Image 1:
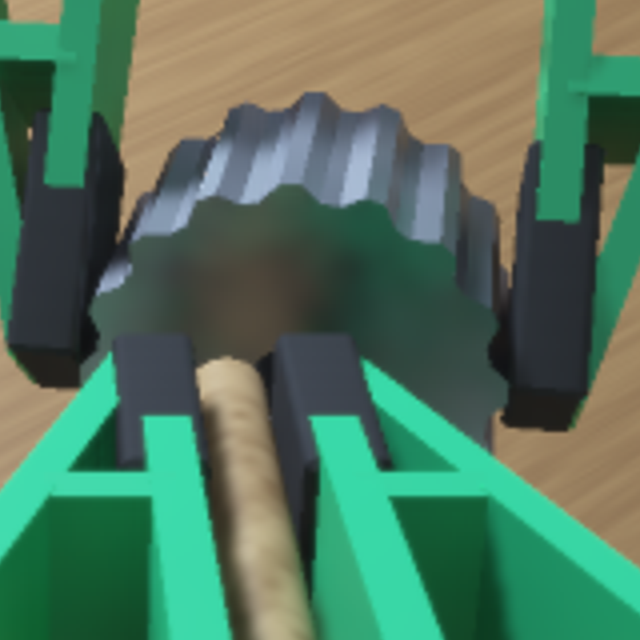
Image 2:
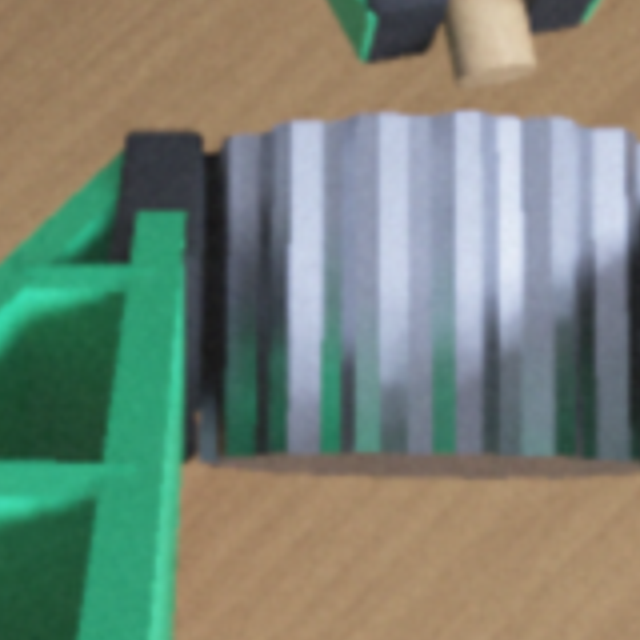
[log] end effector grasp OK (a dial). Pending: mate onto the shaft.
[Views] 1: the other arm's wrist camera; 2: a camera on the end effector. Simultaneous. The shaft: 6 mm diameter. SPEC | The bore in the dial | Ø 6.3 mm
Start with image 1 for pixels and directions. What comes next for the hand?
Tilt the dial's back end 10.8° left and 2.8° towards the camera, pivoting on its leading end. Shift the dial 5.0 mm left and 2.8 mm towards the camera. Then push it straight on.
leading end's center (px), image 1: (290, 384)
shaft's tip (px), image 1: (225, 394)
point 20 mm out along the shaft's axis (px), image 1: (207, 287)
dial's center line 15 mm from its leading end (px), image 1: (306, 308)
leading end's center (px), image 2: (433, 160)
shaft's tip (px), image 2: (495, 76)
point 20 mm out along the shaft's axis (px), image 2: (552, 347)
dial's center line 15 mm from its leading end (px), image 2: (433, 366)
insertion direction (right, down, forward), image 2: [-0.17, -0.96, 0.20]
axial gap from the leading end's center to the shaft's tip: 5.0 mm
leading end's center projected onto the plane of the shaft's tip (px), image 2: (419, 94)
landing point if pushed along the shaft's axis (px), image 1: (296, 414)
